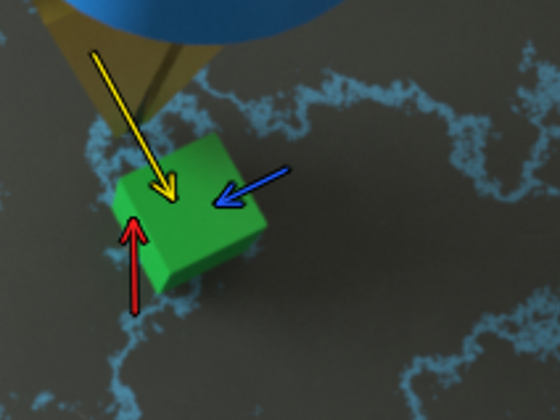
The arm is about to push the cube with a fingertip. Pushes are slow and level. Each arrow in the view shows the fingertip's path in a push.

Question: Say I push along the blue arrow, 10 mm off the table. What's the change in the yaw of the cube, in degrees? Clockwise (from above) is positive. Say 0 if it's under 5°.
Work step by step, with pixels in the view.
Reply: The push goes from [286, 169] to [217, 203].
In the view, it goes mostly left.
The center of mass is at [185, 216].
The push's line passes through the center of mass.
Pushing left, through the center of mass, slides it with almost no turn.
Answer: 0
